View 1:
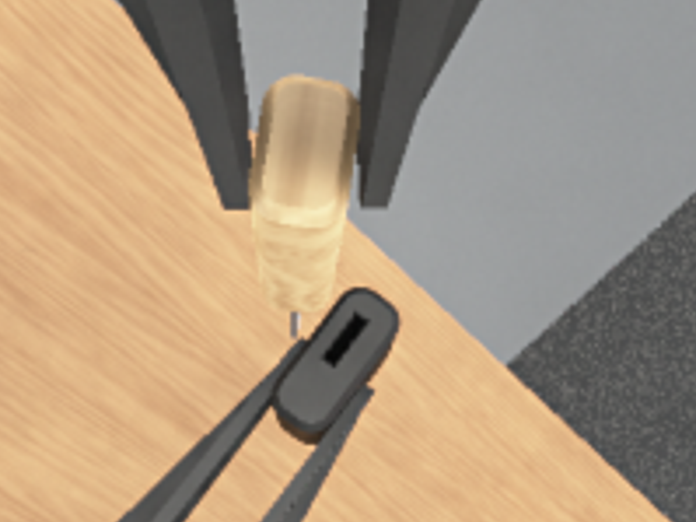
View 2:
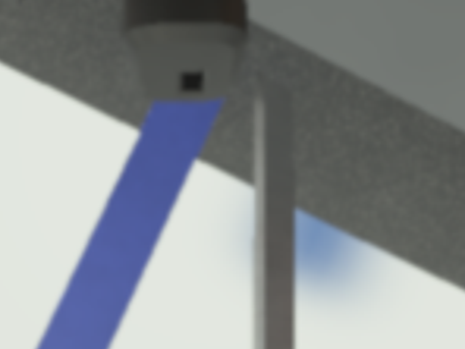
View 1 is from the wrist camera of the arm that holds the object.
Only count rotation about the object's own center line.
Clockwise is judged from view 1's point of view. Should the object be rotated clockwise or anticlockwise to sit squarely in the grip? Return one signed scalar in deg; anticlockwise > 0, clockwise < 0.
9.7
